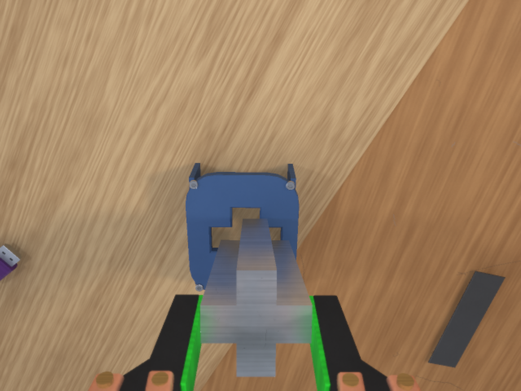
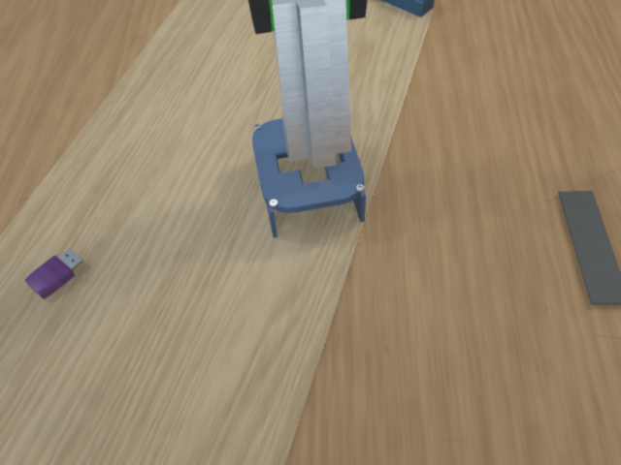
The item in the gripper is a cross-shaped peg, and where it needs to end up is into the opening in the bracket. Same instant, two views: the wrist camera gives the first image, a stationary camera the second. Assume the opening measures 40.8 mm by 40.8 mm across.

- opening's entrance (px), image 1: (245, 240)
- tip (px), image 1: (254, 252)
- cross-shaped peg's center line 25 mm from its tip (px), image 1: (255, 265)
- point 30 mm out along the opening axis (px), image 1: (244, 268)
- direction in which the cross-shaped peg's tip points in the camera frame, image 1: [-0.02, -0.13, 0.99]
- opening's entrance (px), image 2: (309, 157)
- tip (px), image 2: (318, 151)
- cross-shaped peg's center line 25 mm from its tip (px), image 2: (315, 114)
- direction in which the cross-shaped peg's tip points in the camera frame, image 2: [0.08, 0.78, 0.61]
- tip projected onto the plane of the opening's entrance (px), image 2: (318, 159)
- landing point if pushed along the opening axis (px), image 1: (254, 245)
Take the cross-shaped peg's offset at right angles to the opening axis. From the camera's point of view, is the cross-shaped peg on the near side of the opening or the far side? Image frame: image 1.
The far side.
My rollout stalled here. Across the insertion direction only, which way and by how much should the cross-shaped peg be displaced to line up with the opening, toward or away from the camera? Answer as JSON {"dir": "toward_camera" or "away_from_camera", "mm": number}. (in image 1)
{"dir": "toward_camera", "mm": 3.1}
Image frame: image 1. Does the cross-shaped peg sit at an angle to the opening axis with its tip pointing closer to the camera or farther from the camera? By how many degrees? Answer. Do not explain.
15° farther
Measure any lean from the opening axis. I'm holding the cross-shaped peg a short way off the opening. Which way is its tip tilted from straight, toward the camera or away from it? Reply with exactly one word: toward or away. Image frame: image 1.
away
